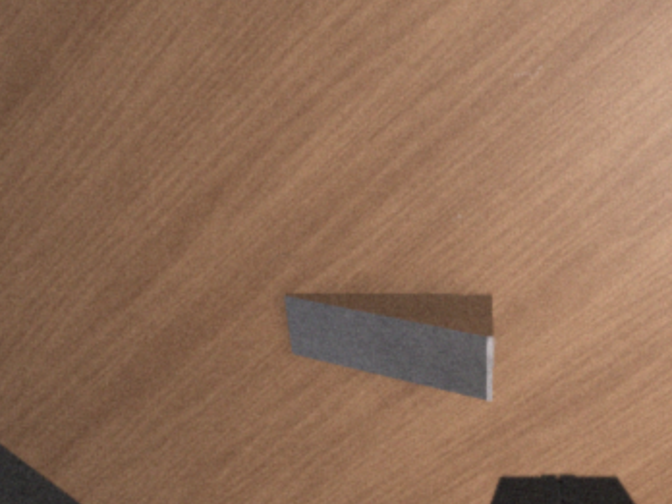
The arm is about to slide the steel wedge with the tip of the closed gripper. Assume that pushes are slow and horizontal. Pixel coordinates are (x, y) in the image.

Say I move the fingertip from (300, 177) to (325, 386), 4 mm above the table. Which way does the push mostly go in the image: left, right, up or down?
down

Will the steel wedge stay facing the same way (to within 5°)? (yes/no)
no
